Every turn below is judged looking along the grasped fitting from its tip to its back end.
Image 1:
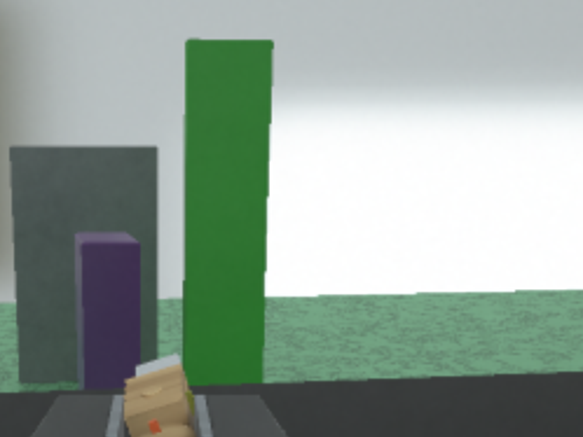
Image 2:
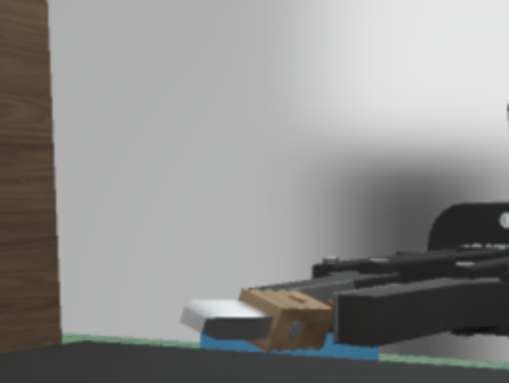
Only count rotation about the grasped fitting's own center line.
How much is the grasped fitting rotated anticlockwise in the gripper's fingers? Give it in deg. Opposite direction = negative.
-18
